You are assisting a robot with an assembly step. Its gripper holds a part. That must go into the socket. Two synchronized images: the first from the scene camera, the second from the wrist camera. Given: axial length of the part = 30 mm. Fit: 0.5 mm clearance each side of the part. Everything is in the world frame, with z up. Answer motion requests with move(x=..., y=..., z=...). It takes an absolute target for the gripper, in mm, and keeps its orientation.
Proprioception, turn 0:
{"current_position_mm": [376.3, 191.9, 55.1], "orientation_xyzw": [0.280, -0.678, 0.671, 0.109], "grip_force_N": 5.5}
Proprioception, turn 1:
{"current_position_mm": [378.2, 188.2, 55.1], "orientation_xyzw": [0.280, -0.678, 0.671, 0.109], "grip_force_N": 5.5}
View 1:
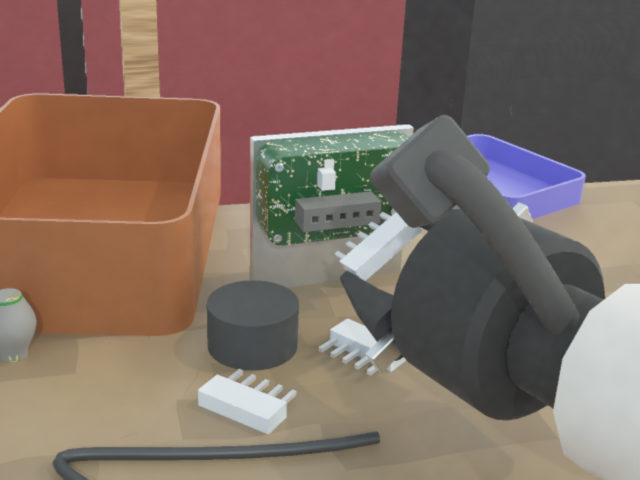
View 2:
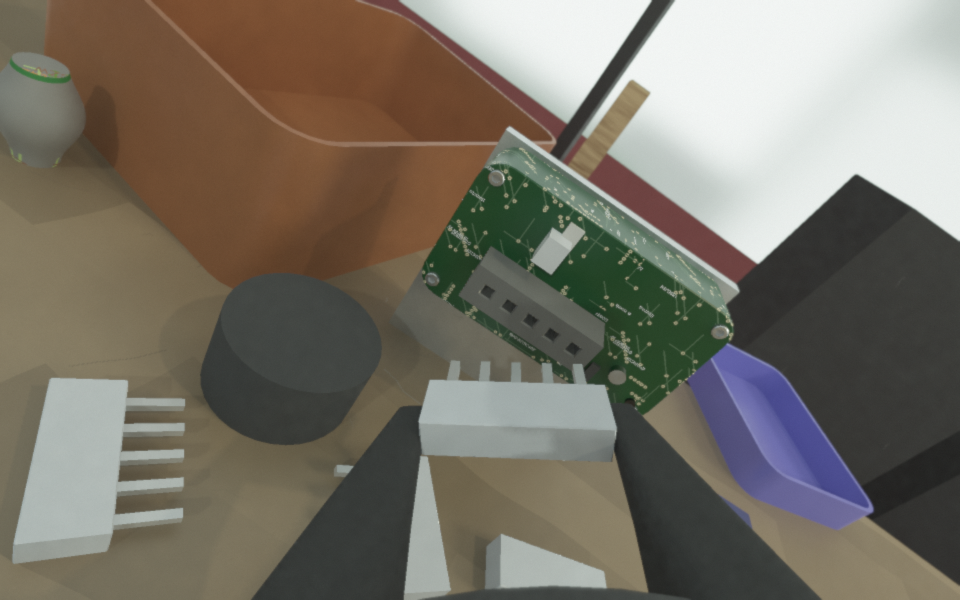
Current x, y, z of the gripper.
[378.2, 188.2, 55.1]

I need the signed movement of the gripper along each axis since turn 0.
[1.9, -3.7, 0.0]
